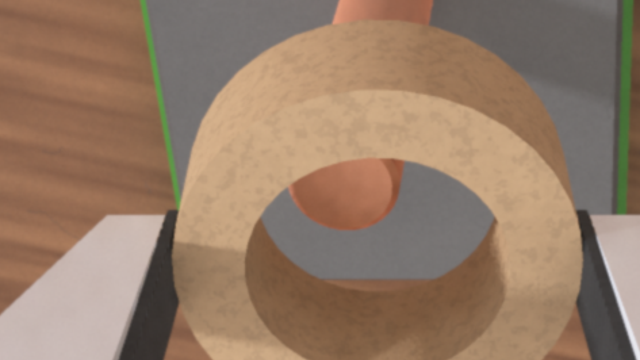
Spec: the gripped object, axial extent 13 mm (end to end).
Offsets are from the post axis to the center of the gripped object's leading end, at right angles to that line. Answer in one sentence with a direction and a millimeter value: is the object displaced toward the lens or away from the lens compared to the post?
It is displaced 2.3 mm toward the lens.

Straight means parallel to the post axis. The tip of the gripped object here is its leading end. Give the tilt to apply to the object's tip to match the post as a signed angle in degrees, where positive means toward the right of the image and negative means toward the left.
+5.9°

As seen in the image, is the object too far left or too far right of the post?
Too far right
